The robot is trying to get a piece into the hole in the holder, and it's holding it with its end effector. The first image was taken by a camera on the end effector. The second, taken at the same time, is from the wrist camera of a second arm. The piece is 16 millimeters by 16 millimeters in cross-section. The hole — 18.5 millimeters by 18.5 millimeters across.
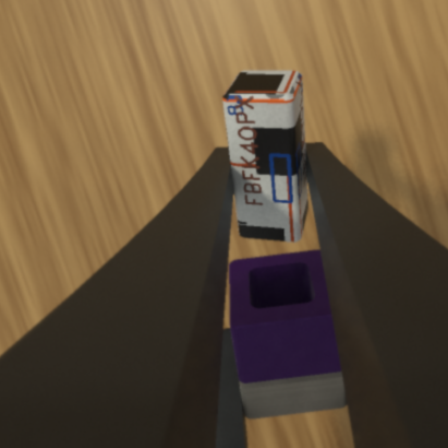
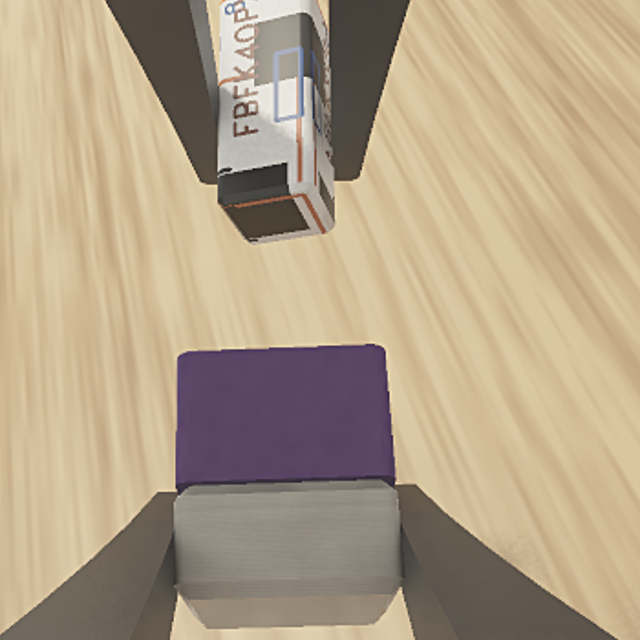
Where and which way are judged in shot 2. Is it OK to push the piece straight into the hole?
Not yet. Tilt the piece's back end 5° away from the viewer, pivoting on its tip. Twist it 16° anticlockwise, as seen from its back end. Move the piece 9 mm away from the viewer. Then guide it straight in.
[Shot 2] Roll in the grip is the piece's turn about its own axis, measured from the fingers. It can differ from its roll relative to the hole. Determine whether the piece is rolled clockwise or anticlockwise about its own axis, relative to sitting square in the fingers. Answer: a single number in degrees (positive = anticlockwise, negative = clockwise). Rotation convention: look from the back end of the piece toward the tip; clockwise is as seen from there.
-13
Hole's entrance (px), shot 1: (280, 284)
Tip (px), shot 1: (274, 223)
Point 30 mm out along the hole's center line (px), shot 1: (269, 194)
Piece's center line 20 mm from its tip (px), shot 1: (269, 156)
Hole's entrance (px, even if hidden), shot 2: (282, 388)
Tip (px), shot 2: (277, 219)
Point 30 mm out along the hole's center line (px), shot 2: (276, 229)
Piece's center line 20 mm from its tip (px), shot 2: (277, 112)
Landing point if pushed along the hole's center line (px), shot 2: (283, 365)
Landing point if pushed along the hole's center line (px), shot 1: (284, 303)
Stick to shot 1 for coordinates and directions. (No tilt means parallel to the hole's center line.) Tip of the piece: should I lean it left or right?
Right.
